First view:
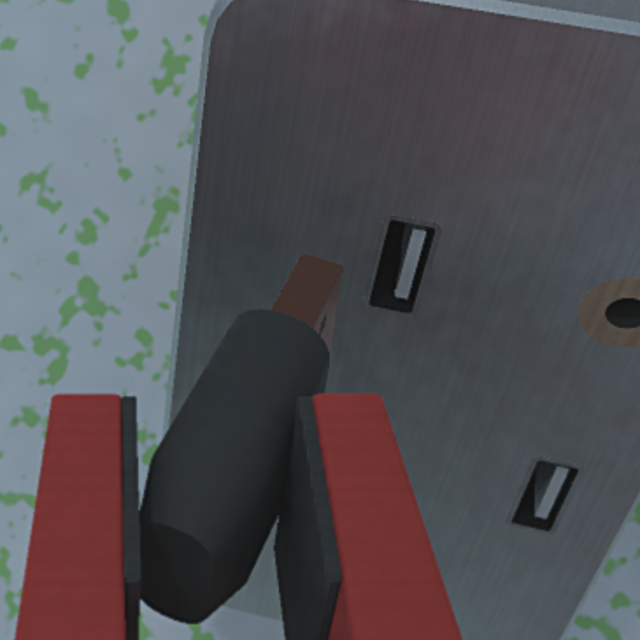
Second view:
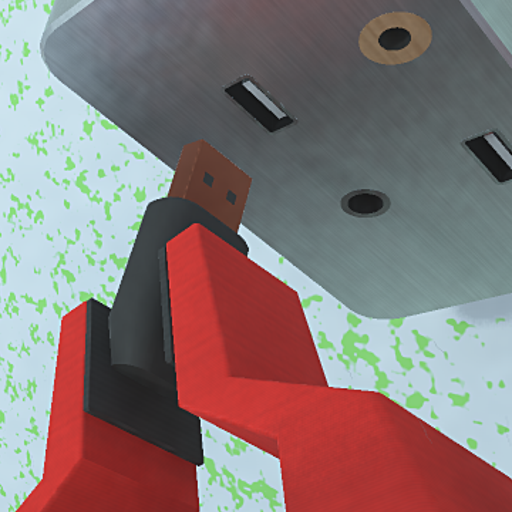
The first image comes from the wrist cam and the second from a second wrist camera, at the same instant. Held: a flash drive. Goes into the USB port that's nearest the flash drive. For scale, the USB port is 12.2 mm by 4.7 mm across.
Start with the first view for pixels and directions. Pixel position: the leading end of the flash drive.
[316, 302]
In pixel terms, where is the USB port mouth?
[401, 267]
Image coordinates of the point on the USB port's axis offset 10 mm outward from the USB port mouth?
[392, 331]
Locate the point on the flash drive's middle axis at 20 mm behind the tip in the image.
[246, 434]
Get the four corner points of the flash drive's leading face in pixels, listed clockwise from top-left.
[301, 251], [345, 264], [329, 351], [289, 337]
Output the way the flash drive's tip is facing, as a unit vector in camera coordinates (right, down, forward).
[0.44, -0.59, 0.68]
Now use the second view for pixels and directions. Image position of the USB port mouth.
[259, 106]
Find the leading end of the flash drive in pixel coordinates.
[218, 161]
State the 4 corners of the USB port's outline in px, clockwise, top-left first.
[223, 89], [247, 76], [295, 121], [271, 132]
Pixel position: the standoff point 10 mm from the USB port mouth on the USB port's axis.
[255, 154]
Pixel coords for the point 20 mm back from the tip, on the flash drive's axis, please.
[185, 272]
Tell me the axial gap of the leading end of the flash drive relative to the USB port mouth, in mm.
7
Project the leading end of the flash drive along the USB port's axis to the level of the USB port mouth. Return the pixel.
[223, 127]
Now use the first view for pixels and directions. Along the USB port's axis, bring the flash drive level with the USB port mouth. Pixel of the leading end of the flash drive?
[325, 256]
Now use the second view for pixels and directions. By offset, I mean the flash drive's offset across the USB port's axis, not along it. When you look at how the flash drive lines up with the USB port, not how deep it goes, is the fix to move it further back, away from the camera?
No
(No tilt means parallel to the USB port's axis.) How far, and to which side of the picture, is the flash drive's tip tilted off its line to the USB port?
8° to the right
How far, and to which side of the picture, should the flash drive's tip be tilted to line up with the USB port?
8° to the left
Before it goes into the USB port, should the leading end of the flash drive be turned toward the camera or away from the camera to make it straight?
away
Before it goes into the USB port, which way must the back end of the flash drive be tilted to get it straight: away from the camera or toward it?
The back end must be tilted 7° toward the camera.
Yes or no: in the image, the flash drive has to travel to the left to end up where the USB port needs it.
No
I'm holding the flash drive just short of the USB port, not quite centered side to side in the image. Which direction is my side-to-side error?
Leftward.
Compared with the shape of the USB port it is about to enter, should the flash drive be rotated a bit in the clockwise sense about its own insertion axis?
Yes
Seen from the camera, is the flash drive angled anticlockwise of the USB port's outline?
Yes
